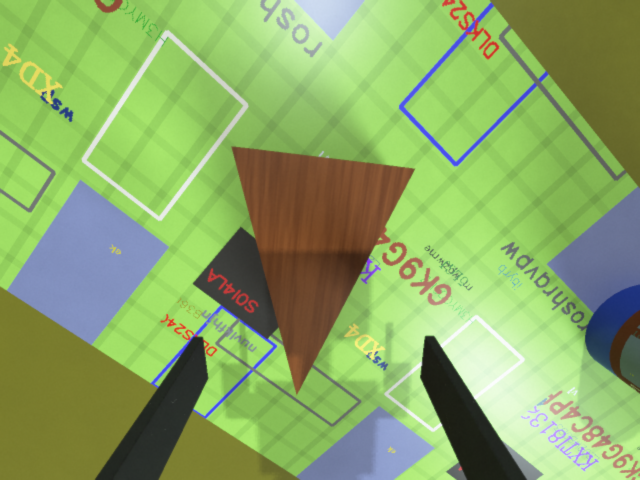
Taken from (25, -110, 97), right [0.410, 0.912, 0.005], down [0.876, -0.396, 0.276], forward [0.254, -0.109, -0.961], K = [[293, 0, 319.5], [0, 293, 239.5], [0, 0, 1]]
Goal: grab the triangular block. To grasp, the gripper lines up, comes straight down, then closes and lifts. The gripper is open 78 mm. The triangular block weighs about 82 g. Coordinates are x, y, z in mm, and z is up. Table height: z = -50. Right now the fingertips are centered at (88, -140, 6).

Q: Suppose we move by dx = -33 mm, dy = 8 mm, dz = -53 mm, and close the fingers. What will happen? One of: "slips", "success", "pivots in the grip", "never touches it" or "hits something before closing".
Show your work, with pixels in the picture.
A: Open fingertips: (225, 232) and (379, 231)
Their height above the table: 3 mm
Way in: clear.
The fingers overlap it by 40 mm from their tips.
Width at the pads: 44 mm
Once gripped, the pads press on it about 20° from head-on.
Weight: about 82 g
Center of mass: (314, 234), 3 mm horizontally from the middle of where it's gripped
The pads can hold that.
Answer: success
